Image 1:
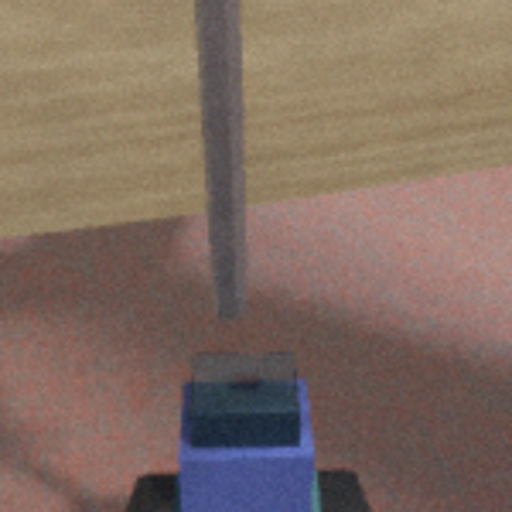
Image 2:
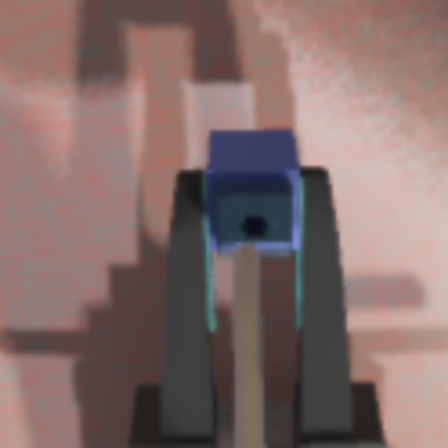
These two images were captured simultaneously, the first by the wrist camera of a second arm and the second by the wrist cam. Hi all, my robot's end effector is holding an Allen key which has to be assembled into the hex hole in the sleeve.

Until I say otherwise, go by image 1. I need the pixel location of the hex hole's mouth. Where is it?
(244, 379)
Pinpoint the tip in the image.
(230, 308)
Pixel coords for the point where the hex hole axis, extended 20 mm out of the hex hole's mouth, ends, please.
(241, 225)
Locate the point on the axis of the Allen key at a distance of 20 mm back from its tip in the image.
(224, 176)
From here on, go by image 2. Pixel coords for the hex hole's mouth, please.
(254, 227)
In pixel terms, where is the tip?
(246, 250)
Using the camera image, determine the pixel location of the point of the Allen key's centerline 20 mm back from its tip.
(248, 358)
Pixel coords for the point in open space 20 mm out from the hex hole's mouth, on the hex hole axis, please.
(257, 292)
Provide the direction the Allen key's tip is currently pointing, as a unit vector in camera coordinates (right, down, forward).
[0.00, -0.62, 0.79]
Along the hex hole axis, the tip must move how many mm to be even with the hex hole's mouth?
9.2 mm
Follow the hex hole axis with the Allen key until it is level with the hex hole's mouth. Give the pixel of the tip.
(245, 222)
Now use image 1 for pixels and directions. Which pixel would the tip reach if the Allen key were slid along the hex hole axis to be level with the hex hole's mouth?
(232, 375)
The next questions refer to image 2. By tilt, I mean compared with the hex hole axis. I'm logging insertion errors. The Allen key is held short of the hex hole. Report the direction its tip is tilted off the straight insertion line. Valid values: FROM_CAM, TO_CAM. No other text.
TO_CAM
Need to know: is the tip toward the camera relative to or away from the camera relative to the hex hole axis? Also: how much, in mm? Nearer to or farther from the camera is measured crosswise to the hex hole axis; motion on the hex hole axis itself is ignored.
0.9 mm toward
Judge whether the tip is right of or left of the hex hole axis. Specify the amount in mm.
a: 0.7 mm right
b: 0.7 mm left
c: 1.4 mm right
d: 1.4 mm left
d
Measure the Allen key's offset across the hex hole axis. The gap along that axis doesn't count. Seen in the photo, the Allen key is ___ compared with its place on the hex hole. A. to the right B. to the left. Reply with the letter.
B
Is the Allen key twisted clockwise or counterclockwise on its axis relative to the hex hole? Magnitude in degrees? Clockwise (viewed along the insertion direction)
Can't tell exactly from this view: somewhere between 37° clockwise and 2° counterclockwise. A closer look or another angle would help.
